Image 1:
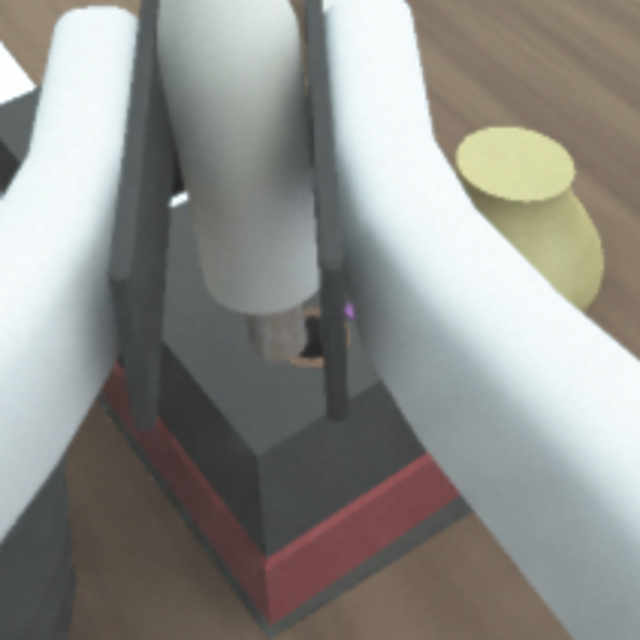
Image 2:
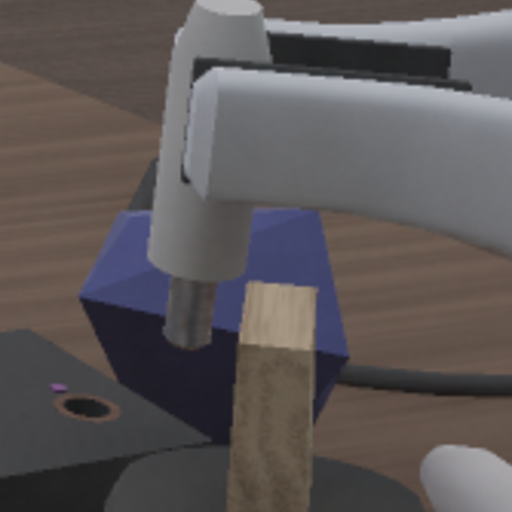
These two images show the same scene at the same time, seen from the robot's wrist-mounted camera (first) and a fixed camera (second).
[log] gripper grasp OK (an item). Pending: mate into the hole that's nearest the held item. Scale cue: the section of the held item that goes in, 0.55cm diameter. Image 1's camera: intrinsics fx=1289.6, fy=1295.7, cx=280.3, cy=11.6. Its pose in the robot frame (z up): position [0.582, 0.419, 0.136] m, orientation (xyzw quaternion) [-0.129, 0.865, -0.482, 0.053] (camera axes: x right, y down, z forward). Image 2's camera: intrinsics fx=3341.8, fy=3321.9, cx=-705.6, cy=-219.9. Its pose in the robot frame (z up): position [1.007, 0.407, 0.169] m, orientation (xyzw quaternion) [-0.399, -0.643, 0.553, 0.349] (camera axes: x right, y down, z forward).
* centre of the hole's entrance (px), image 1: [312, 337]
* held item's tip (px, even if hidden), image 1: [279, 345]
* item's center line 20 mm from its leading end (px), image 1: [253, 193]
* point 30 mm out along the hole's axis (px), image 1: [302, 124]
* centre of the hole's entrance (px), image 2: [86, 407]
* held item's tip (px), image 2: [186, 342]
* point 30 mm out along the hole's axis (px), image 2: [111, 181]
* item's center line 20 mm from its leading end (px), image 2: [205, 193]
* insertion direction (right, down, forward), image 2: [-0.05, 0.97, 0.23]
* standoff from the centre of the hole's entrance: 0.0113 m
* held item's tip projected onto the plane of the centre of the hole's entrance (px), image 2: [176, 427]
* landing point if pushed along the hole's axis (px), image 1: [284, 420]

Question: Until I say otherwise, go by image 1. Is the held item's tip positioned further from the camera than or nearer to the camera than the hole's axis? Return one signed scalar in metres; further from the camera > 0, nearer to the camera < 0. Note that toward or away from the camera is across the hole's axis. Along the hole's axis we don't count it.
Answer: -0.0105

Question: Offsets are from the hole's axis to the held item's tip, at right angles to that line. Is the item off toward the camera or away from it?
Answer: toward

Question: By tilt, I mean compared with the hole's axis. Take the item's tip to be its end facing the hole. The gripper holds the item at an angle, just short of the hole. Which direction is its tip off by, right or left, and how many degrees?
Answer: Right, 4 degrees

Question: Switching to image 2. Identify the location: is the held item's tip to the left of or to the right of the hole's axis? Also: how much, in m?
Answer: 0.0109 m right
